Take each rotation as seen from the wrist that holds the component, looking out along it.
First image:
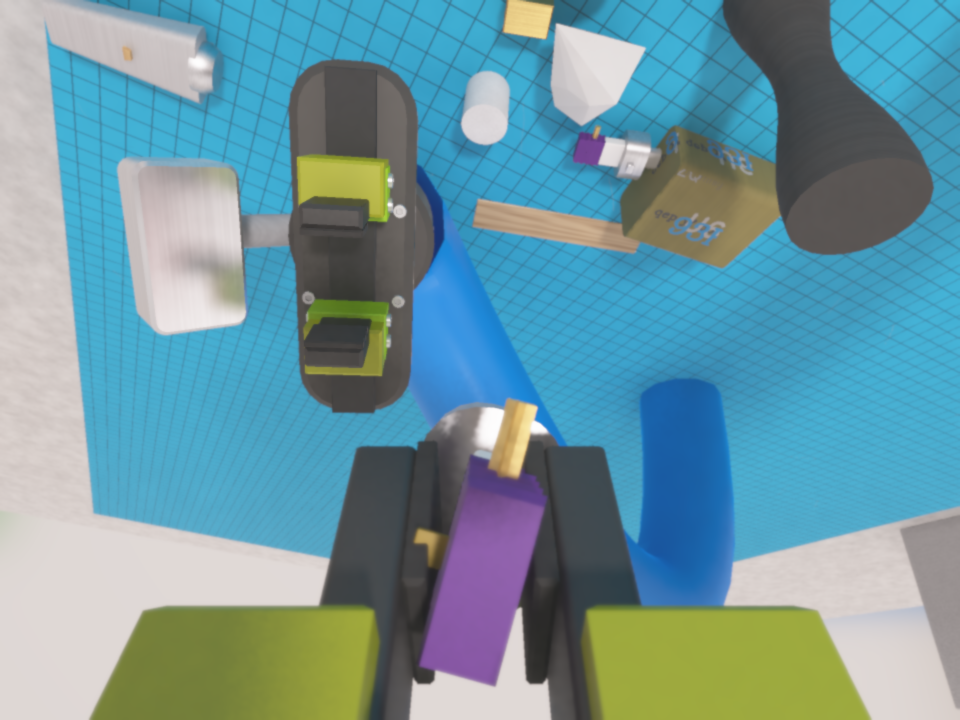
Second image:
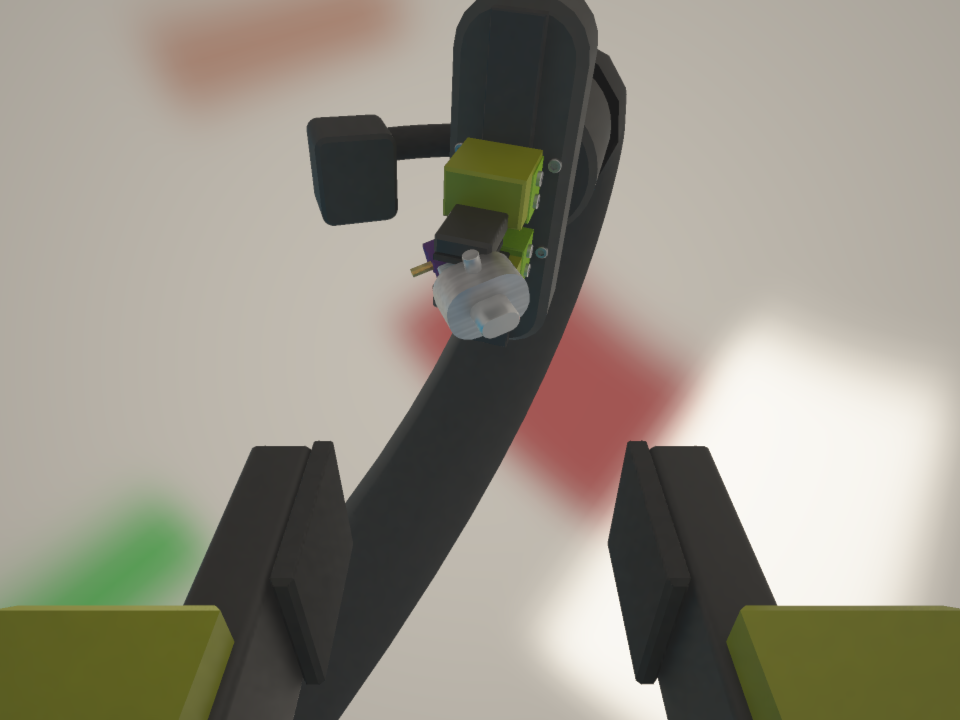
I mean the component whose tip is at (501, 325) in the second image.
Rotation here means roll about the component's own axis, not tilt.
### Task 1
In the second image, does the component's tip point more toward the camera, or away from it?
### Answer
toward
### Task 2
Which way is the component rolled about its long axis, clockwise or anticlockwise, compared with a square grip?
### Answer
clockwise
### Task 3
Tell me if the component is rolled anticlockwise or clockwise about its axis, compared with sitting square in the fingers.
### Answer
clockwise
